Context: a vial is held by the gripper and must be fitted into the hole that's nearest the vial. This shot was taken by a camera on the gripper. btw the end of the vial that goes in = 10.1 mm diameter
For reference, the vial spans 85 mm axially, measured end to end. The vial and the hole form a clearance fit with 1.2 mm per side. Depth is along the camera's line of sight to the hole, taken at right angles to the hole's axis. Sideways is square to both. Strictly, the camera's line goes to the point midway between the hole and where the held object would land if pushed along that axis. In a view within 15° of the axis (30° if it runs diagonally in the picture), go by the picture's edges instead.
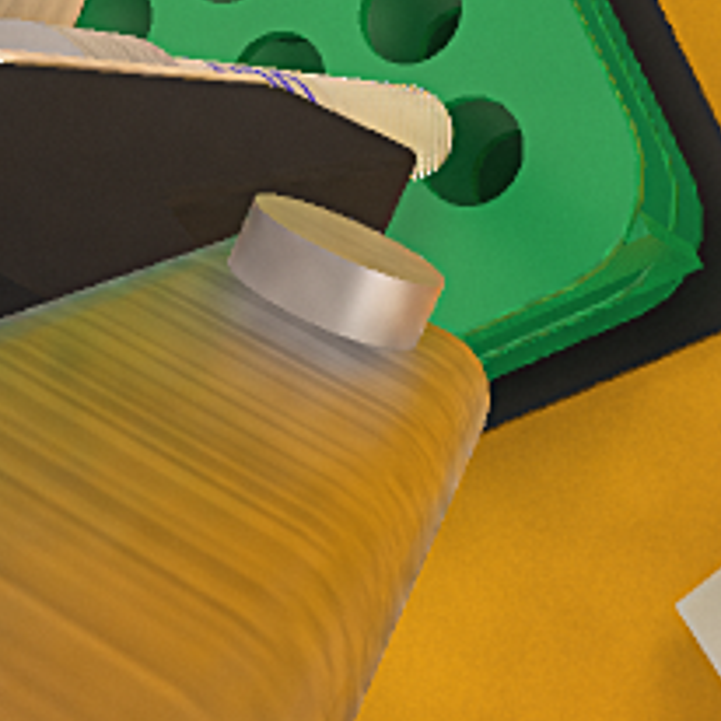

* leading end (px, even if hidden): [407, 133]

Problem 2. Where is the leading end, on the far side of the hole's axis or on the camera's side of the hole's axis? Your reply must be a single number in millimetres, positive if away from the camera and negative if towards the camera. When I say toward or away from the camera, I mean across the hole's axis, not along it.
+2.9

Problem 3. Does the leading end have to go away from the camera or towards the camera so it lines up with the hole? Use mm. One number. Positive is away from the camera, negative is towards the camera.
-2.9

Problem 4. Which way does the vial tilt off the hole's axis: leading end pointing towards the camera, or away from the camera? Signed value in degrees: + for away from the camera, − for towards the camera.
+10

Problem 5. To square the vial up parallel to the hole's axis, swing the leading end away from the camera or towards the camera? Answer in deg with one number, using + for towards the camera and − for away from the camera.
+10
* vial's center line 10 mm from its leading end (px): [383, 133]

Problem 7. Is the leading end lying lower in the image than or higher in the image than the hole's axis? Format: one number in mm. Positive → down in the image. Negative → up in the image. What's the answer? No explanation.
+1.5

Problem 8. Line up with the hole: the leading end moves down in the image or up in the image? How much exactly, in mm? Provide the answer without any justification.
up, 1.5 mm
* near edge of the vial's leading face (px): [445, 152]
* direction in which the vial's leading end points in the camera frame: [0.32, 0.00, 0.95]
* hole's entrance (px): [469, 150]
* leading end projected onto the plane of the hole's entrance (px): [441, 150]
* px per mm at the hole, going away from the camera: 8.5
